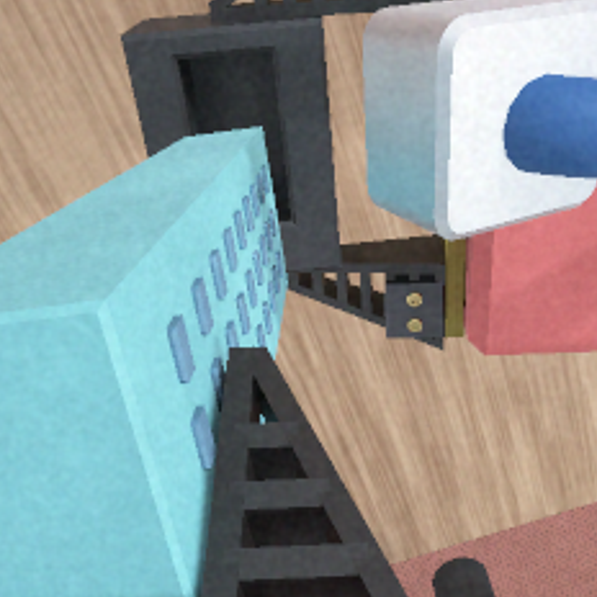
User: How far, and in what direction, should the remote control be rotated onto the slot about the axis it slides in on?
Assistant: 3 degrees clockwise

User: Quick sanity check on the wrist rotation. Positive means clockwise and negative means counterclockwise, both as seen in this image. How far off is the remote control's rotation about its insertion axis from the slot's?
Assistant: -3°

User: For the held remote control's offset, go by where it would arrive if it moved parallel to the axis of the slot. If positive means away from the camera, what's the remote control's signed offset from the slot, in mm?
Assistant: +8.1 mm

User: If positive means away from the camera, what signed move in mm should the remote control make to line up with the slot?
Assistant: -8.1 mm

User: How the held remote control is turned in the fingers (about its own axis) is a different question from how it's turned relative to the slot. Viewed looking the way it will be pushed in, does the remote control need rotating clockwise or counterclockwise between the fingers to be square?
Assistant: clockwise

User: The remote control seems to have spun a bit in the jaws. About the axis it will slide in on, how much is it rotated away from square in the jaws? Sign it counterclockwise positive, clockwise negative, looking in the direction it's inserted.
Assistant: 5°

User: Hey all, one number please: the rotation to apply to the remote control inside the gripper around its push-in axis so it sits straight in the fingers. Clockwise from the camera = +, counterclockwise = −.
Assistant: 5°

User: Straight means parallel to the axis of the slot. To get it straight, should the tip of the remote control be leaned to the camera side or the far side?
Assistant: Lean it 7° to the camera side.

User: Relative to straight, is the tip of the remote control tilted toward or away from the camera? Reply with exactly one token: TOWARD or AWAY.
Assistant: AWAY

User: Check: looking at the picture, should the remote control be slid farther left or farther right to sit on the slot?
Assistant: Farther left

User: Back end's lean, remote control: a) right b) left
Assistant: b

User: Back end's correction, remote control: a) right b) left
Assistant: a

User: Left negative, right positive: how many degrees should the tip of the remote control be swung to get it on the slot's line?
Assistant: -4°
